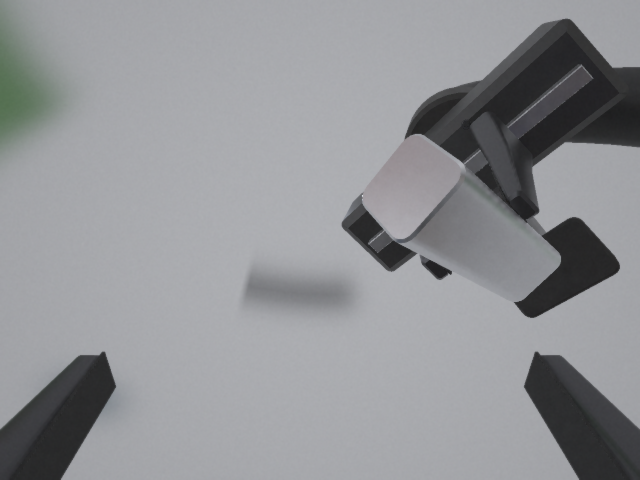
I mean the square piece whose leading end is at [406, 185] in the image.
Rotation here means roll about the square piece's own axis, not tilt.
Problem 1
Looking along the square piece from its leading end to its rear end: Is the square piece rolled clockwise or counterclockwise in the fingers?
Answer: counterclockwise
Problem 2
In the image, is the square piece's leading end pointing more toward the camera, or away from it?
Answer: toward
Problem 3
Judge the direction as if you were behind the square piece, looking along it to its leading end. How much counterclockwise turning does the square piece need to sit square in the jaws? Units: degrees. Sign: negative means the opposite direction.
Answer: 14
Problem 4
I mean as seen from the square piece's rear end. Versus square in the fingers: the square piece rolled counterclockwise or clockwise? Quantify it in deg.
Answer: 14° clockwise
